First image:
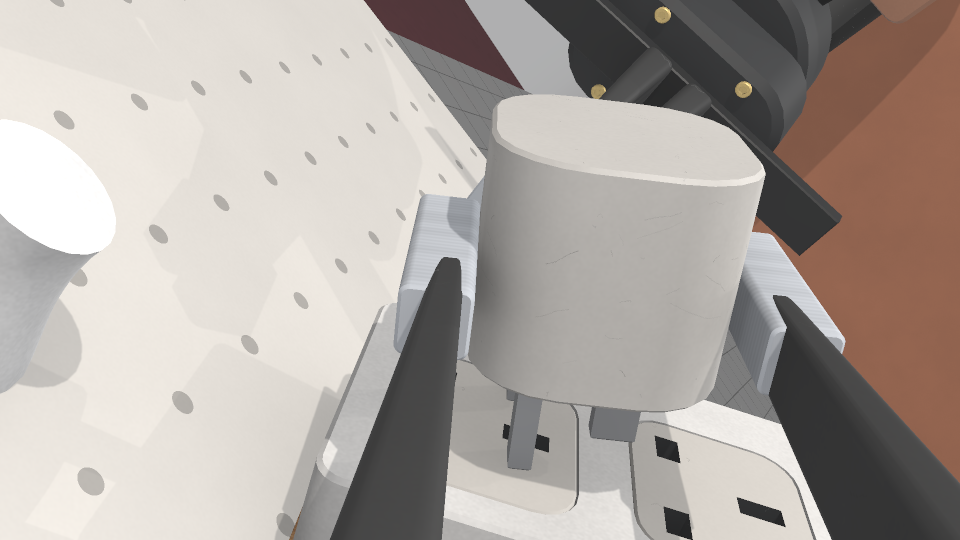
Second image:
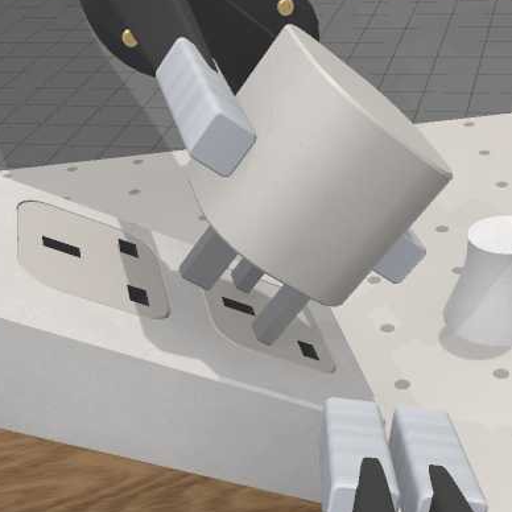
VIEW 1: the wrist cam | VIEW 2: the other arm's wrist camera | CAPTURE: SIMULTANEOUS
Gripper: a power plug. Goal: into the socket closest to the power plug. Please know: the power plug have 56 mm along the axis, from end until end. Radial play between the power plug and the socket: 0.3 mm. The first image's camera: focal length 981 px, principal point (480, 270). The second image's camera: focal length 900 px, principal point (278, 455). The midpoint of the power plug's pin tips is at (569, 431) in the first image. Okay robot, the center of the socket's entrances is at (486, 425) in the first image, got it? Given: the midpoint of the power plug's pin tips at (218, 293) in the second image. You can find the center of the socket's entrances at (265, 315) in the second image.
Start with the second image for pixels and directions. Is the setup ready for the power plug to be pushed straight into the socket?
Not yet. Tilt the power plug's rear end 10° left and 3° towards the camera, pivoting on its tip. Twist it 4° clockwise, as seen from its rear end. Shift the power plug 12.5 mm right and 8.3 mm away from the camera. Then guide it straight in.
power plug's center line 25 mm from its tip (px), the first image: (592, 307)
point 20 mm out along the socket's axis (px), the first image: (521, 332)
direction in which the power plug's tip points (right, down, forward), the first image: [-0.12, 0.91, 0.39]
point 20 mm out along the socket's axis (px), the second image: (302, 247)
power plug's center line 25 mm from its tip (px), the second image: (282, 211)
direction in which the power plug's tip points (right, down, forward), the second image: [-0.61, 0.66, 0.43]
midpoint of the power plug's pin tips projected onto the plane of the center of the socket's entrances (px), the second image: (213, 302)
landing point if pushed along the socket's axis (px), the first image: (564, 442)
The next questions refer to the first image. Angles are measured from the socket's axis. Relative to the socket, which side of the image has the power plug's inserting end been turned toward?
Right
